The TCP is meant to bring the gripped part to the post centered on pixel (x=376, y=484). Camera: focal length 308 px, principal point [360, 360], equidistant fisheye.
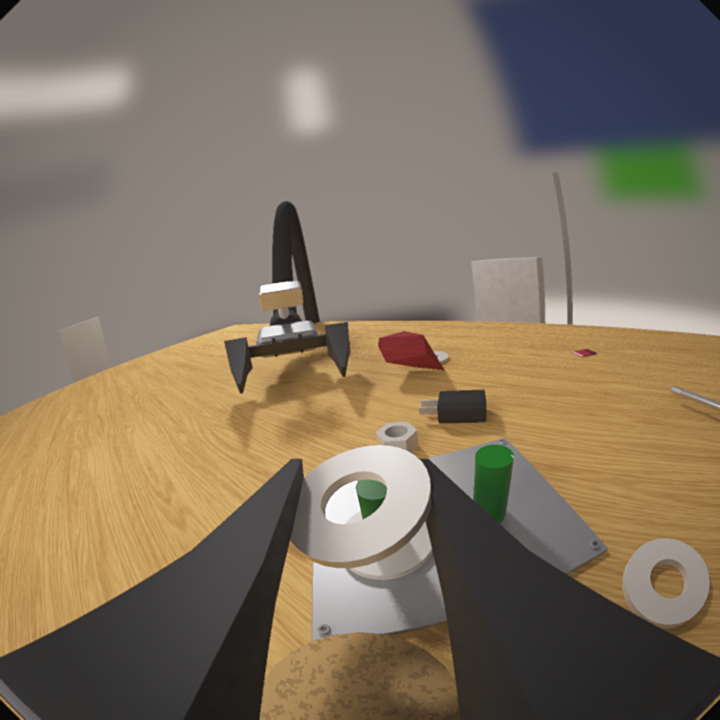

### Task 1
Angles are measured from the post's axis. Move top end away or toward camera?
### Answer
away
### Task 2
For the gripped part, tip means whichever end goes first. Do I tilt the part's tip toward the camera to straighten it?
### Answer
Yes.
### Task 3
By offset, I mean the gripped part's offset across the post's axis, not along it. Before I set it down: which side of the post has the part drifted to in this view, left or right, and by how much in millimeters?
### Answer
Left, 8 millimeters
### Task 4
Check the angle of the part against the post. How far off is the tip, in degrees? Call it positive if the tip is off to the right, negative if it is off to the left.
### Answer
+11°
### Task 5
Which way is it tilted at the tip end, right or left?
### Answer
right
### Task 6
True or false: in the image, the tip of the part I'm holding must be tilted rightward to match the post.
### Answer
False
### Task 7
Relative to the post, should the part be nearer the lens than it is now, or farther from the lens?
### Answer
Farther
